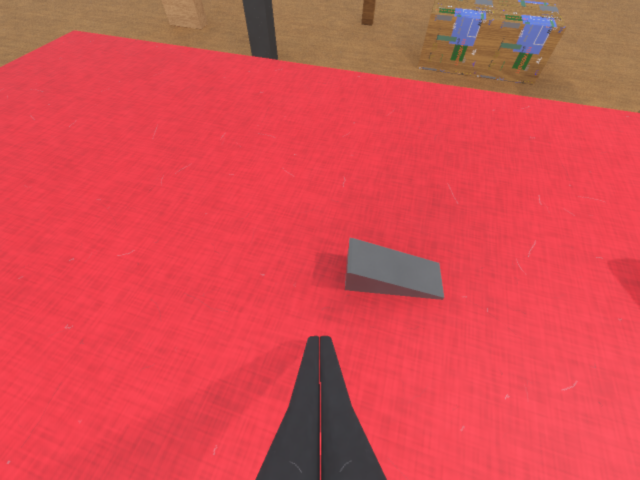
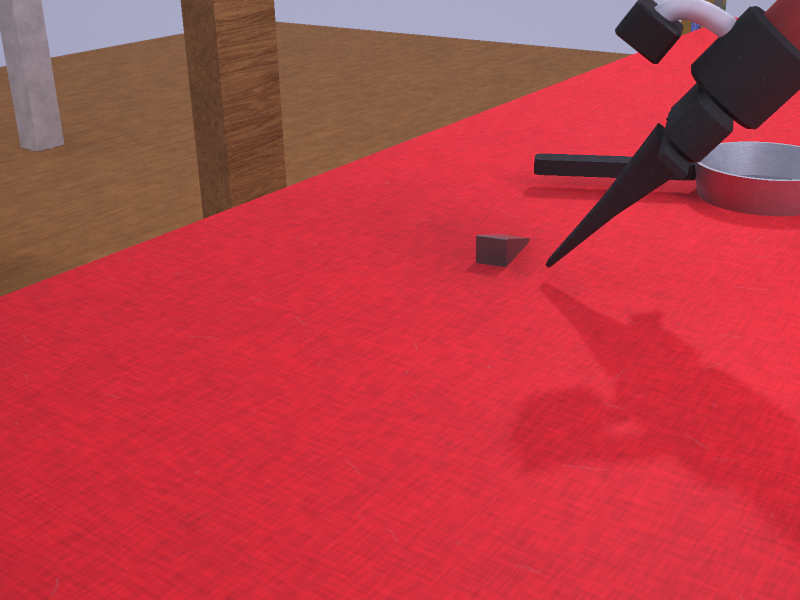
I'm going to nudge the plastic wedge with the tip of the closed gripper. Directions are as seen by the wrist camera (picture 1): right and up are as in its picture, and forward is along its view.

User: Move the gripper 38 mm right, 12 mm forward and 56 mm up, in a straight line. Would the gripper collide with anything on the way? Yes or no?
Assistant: No

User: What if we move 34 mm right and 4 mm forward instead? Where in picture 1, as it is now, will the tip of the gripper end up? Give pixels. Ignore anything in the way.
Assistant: [385, 336]

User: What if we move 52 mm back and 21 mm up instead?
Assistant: [319, 327]

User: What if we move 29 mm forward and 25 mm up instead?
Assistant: [319, 280]

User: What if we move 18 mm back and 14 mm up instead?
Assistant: [319, 321]
